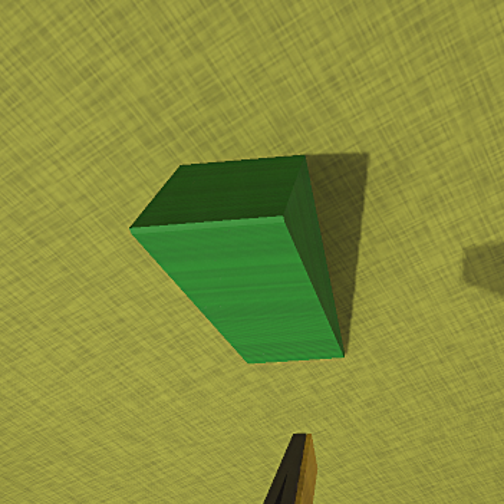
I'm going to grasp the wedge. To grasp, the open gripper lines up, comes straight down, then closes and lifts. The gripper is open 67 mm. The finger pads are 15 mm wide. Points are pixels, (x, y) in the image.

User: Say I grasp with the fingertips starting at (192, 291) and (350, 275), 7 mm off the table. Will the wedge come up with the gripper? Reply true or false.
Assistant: true
